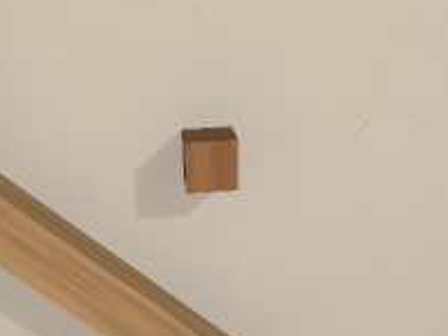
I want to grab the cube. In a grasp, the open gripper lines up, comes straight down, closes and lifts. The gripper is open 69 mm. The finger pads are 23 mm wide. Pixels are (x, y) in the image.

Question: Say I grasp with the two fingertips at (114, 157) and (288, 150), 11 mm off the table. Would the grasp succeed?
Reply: Yes
